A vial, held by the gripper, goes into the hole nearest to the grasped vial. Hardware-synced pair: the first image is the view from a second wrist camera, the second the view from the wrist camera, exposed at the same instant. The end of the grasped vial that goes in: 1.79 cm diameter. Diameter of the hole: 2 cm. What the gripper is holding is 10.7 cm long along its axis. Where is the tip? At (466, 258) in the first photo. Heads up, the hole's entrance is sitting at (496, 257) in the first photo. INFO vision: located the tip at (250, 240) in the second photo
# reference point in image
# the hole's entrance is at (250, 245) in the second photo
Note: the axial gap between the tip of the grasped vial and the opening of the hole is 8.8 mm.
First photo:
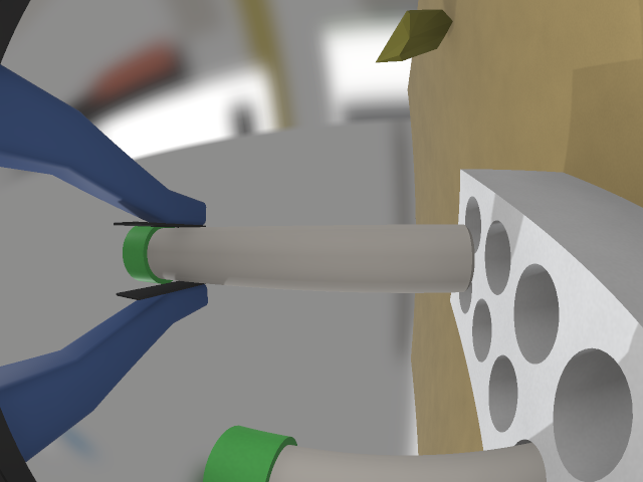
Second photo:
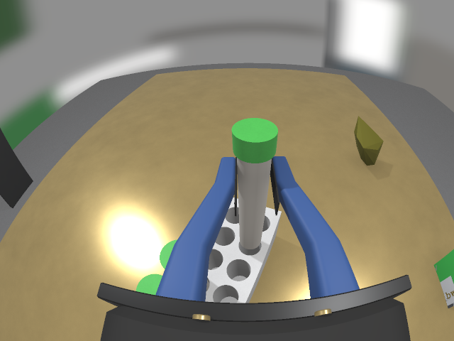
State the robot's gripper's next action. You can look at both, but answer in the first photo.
It's lined up and straight, so push it straight in.
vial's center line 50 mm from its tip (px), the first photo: (284, 257)
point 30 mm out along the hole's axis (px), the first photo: (388, 259)
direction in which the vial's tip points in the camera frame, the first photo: [0.98, -0.01, -0.22]
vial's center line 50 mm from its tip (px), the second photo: (252, 205)
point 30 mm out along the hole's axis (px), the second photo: (250, 228)
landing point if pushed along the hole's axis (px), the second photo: (250, 245)
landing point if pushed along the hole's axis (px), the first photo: (496, 257)
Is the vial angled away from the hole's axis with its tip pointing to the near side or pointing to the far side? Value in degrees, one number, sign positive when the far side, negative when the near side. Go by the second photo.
0
